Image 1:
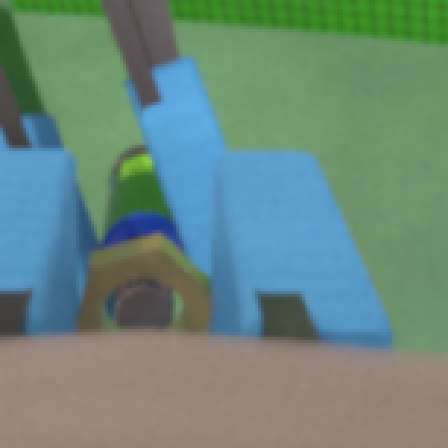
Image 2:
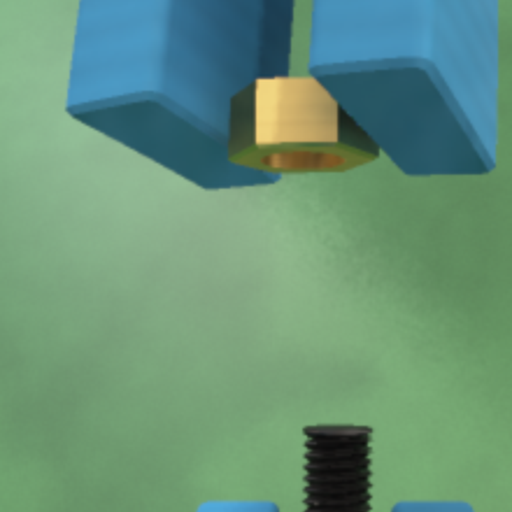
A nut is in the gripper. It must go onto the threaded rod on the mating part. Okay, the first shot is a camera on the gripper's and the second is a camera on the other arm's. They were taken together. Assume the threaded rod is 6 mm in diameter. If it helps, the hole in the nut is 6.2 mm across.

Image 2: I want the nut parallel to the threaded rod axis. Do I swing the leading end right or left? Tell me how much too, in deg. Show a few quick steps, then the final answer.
Leading end at [302, 160]
10 mm back along its center line: [304, 37]
If it were straight, that would be at [304, 37]
The difference has a component of 0.0 px left
At about 13.56 px/mm, that's 0.0 / 13.56 = 0.0 mm
Its rear end leans asin(0.0 / 10) = 0° that way
So: 0°
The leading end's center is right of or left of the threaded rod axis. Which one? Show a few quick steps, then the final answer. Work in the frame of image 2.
Leading end at [302, 160], threaded rod at [338, 427]
Gap along the axis ≈ 20.6 mm
Pushed straight on, it lands at [301, 434]
Its miss has a component of 36.9 px left
Scale that way ≈ 12.82 px/mm
Offset = 36.9 / 12.82 = 2.9 mm
So: Left
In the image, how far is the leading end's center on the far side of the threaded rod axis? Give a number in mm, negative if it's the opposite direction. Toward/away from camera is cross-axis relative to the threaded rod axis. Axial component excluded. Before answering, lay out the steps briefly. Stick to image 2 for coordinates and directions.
Image 2: leading end at [302, 160], threaded rod at [338, 427]
Image 1: leading end at [143, 298], threaded rod at [144, 315]
Let g be the gap along the axis, d the offset away from image 2's camera, and s the offset to the right in image 2
s ≈ -2.9 mm
In image 2 it looks 20.0 mm out along the axis: 1.0 g + 0.07 d = 20.0
In image 1 it looks -1.4 mm out along the axis: 0.31 g + 0.89 d + 0.34 s = -1.4
Solving: g = 20.5 mm, d = -7.6 mm
So: -7.6
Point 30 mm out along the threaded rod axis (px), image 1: [143, 440]
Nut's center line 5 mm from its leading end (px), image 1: [143, 317]
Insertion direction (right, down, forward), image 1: [0.01, -0.29, 0.96]
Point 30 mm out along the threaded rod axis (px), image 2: [341, 73]
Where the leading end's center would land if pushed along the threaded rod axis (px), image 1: [144, 235]
